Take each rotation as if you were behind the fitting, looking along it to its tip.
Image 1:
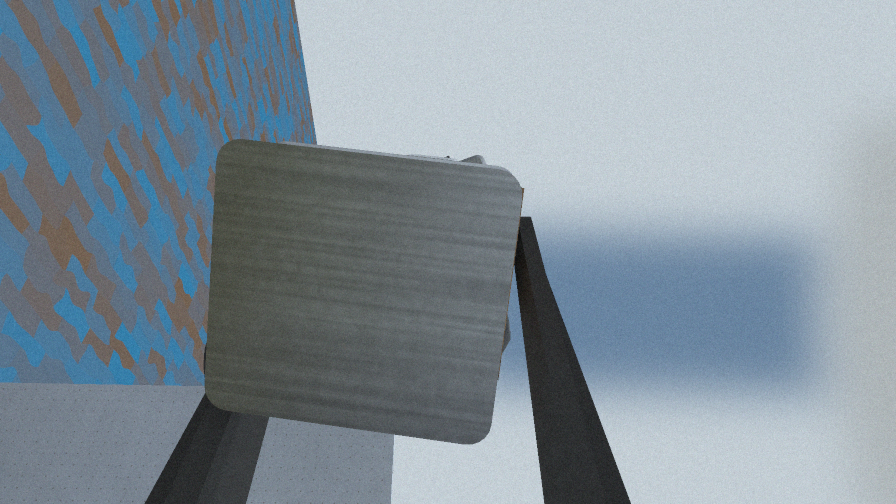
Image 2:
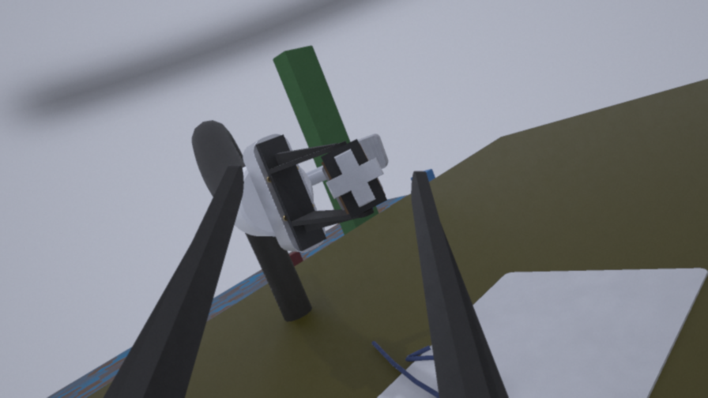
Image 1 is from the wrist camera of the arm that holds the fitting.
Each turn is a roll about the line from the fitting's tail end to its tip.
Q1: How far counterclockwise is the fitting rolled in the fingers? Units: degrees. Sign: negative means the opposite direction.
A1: -5

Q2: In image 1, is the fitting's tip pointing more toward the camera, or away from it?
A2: Away

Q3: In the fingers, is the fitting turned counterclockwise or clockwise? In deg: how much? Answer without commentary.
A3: 5° clockwise
